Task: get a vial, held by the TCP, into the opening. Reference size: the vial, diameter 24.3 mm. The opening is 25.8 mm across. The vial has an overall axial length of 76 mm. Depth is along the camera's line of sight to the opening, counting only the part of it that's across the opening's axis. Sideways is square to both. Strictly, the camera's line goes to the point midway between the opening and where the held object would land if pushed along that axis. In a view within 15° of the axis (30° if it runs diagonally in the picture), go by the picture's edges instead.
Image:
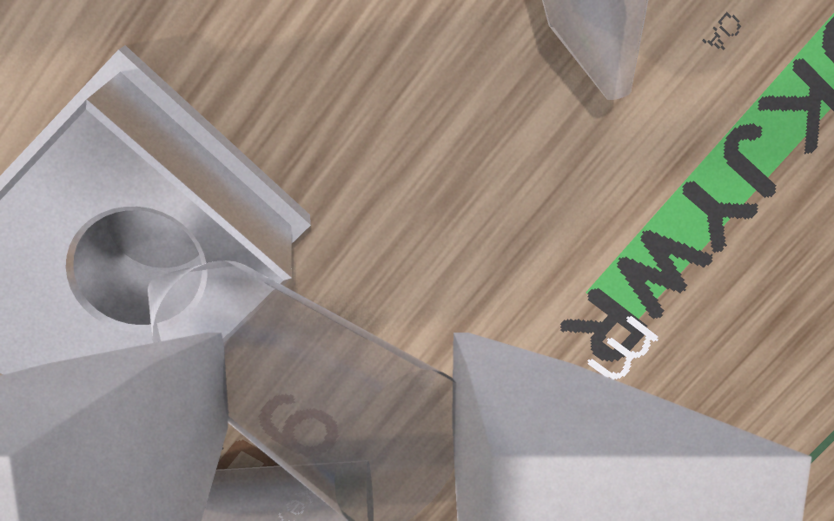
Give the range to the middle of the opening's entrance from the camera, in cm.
18.2 cm
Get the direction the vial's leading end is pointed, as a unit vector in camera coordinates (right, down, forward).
[-0.66, -0.28, 0.70]
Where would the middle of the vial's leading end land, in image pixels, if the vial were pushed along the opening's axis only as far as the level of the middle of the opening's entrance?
(165, 279)
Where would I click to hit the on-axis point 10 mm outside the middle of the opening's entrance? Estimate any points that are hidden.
(129, 290)
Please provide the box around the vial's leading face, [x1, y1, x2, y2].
[147, 274, 175, 302]
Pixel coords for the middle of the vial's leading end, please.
(162, 288)
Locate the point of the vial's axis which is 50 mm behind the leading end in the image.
(300, 380)
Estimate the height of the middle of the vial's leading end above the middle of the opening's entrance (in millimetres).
4.8 mm
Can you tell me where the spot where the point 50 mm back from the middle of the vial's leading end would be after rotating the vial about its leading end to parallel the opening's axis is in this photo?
(114, 420)
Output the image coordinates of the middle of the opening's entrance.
(137, 271)
